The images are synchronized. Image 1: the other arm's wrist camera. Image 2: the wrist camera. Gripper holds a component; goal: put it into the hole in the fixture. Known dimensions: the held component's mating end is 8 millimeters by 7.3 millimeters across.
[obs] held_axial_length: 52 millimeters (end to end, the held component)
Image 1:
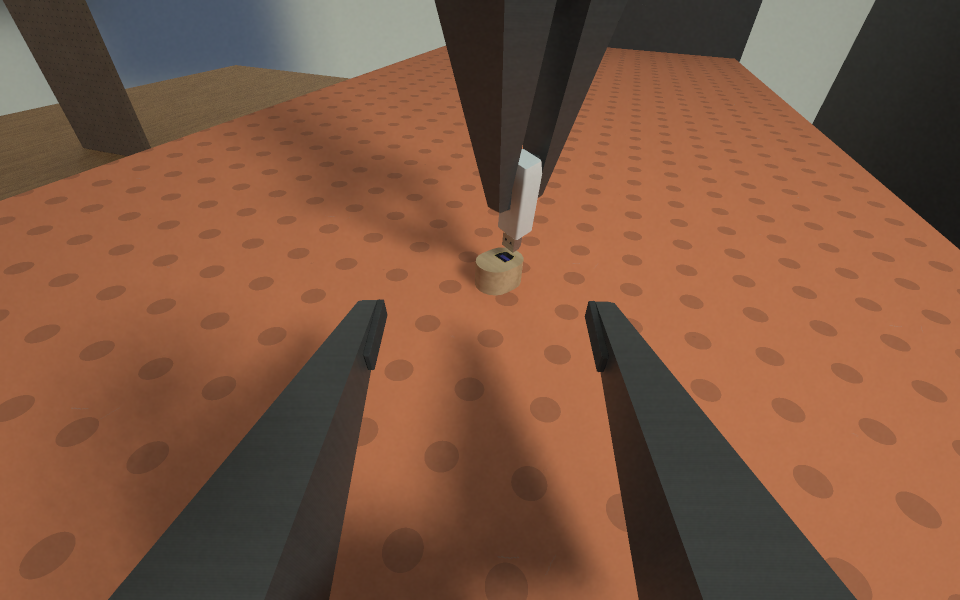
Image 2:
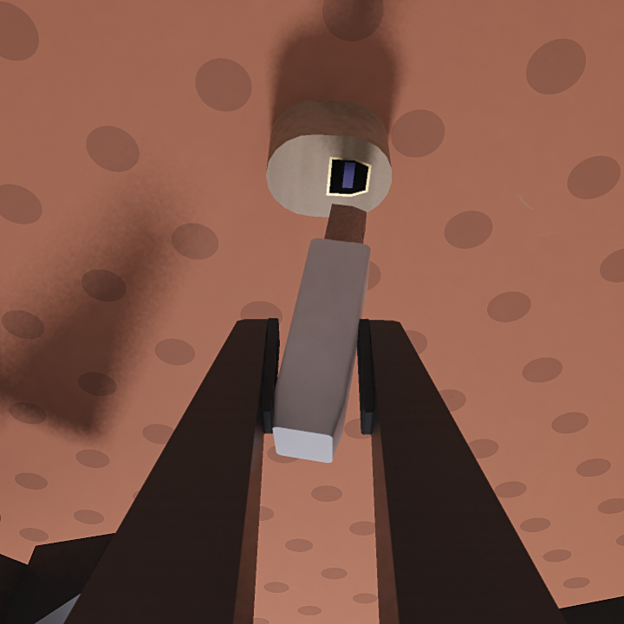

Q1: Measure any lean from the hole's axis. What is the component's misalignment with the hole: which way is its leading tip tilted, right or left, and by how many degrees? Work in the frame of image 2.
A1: Right, 10 degrees

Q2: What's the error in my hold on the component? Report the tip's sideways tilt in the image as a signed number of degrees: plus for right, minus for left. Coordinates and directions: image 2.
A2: 10°

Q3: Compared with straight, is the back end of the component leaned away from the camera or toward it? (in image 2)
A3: Away from the camera

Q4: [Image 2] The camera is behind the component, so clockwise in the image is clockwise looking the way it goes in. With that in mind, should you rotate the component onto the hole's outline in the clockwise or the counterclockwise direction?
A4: Rotate it in the clockwise direction.

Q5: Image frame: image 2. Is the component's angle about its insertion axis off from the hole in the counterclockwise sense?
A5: Yes.

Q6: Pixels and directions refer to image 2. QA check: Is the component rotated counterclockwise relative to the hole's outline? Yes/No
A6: Yes

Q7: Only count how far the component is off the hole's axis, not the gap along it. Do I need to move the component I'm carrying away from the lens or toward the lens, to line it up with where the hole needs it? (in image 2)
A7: I need to move it toward the lens.

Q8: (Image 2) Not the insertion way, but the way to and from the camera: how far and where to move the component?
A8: 4.3 mm closer to the camera
